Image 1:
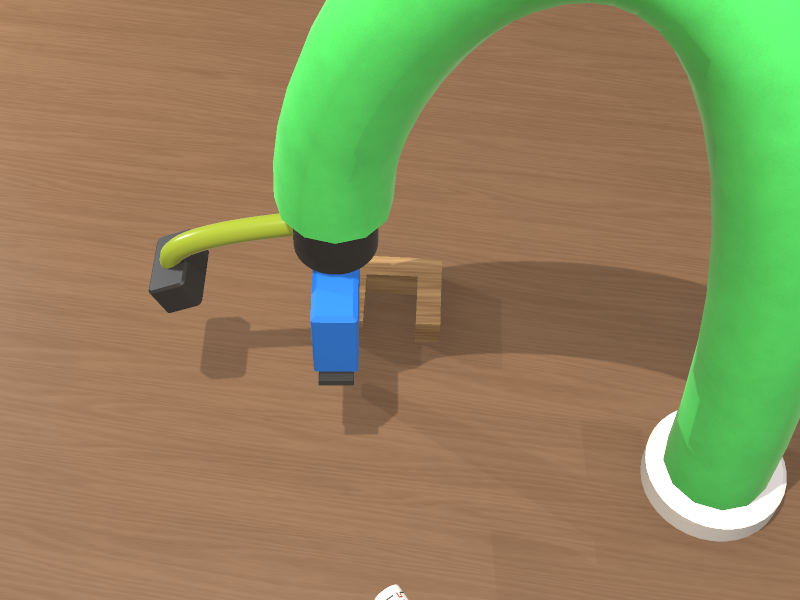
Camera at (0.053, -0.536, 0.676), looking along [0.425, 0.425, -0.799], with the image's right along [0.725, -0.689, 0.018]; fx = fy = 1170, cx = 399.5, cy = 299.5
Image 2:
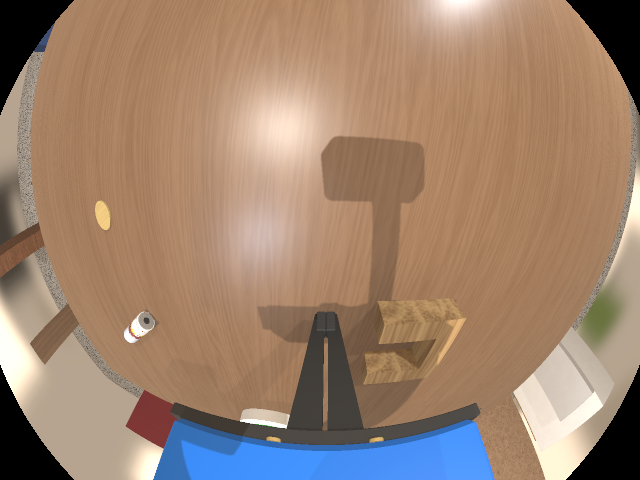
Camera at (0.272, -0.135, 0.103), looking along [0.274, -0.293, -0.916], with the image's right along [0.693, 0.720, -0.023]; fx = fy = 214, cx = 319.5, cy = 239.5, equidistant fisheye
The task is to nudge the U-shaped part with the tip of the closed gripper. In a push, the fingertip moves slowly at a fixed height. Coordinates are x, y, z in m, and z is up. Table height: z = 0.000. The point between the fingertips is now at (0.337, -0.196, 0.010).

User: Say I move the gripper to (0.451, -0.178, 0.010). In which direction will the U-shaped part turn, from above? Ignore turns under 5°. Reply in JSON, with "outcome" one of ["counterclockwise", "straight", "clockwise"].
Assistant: {"outcome": "counterclockwise"}

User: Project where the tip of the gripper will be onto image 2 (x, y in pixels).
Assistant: (429, 365)

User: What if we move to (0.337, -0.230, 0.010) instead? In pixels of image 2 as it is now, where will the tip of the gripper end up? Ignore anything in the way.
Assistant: (289, 338)

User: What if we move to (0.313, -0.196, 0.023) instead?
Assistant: (292, 308)
